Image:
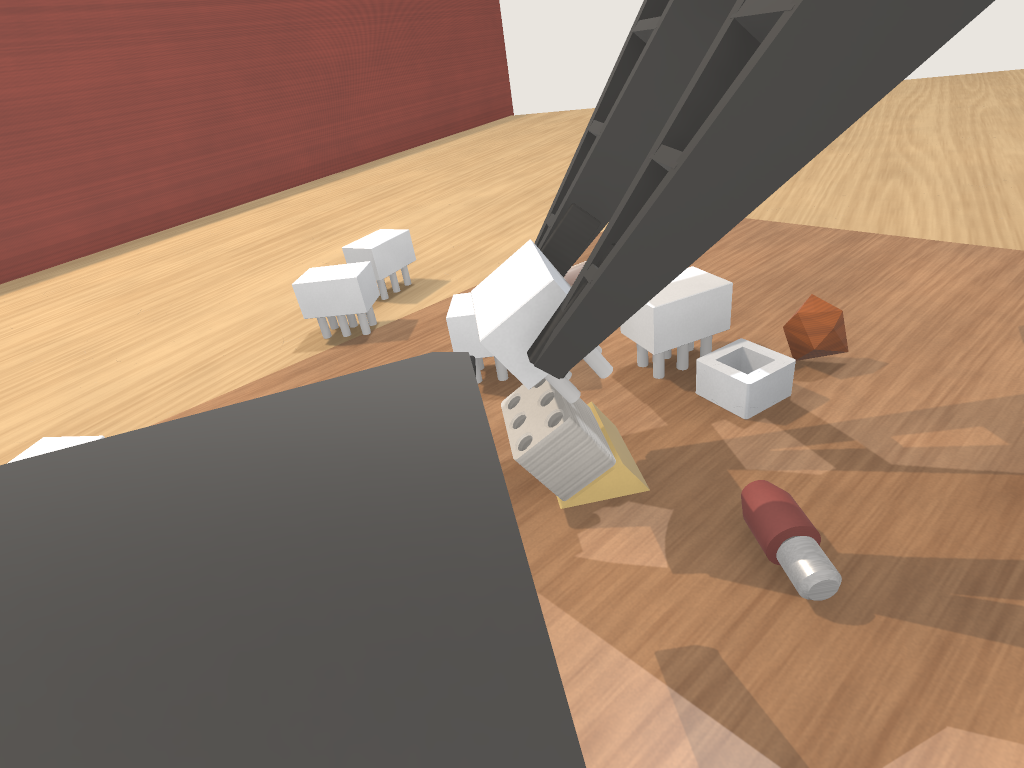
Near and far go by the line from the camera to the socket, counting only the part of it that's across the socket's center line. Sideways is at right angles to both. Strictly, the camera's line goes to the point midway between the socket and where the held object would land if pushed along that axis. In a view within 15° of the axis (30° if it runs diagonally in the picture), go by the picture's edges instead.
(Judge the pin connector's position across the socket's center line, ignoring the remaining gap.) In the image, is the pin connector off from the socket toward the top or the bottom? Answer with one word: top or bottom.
top
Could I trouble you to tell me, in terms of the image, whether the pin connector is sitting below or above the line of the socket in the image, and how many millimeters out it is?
Above, 21 mm
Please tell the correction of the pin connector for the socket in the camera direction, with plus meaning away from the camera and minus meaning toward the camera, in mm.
+4 mm
